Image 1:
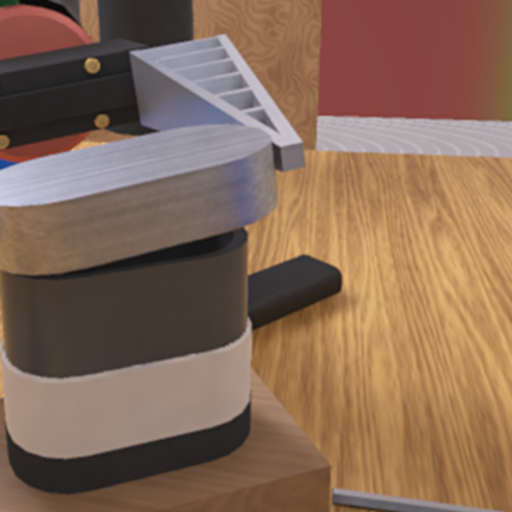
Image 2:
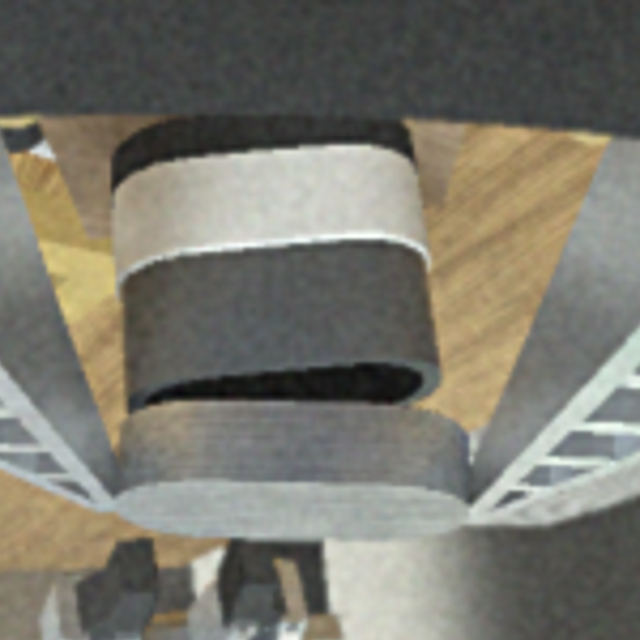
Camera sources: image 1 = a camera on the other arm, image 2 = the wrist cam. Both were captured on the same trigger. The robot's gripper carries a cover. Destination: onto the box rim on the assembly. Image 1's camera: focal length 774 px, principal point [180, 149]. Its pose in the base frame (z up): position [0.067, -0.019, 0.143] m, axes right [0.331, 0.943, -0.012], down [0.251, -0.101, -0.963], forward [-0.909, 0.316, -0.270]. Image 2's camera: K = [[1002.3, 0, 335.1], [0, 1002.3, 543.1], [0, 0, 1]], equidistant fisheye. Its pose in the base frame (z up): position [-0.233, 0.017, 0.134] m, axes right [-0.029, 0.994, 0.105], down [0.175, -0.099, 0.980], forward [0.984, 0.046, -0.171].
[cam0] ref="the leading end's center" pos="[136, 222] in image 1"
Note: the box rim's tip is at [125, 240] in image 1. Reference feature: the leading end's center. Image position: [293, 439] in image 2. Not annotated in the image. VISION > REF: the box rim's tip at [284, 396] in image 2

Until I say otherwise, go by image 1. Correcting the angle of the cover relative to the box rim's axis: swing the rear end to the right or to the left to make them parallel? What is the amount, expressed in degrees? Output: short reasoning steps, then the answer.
Leading end at [136, 222]
10 mm back along its center line: [127, 174]
If it were straight, that would be at [134, 174]
The difference has a component of 6.7 px to the left
At about 5.13 px/mm, that's 6.7 / 5.13 = 1.3 mm
Its rear end leans asin(1.3 / 10) = 7° that way, so its leading end points to the right
Answer: right, 7 degrees
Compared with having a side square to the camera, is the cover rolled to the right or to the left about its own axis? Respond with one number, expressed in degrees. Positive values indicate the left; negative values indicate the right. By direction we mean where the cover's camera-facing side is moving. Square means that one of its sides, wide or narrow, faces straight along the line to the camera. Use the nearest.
-12
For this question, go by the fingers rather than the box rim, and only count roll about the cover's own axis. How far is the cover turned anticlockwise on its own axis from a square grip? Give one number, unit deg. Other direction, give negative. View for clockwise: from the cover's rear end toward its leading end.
0
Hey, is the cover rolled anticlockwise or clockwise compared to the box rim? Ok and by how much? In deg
clockwise, 1 degree
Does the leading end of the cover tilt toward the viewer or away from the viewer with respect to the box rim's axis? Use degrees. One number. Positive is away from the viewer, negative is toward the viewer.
-2
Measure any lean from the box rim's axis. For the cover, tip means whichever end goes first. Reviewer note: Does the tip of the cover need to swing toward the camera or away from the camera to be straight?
The tip needs to swing 2° away from the camera.
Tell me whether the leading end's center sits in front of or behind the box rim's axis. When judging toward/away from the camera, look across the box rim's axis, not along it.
in front
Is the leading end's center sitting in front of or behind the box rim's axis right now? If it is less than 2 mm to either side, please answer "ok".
in front
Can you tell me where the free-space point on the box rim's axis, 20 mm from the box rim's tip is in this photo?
[122, 147]
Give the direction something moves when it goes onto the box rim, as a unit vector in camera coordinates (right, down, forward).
[0.01, 0.96, 0.27]
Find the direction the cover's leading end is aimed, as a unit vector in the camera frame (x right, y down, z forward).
[0.15, 0.96, 0.25]
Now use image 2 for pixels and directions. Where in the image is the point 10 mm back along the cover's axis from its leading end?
[292, 496]
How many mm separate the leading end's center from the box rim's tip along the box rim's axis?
5.8 mm
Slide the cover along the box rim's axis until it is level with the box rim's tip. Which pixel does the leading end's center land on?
[290, 406]
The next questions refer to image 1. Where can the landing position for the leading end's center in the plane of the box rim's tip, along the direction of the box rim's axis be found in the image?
[136, 249]
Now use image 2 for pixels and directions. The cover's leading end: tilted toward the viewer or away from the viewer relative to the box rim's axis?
away
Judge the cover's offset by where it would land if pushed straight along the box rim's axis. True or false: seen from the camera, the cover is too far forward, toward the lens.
False
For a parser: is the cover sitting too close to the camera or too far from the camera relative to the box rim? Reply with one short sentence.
It is too far from the camera.
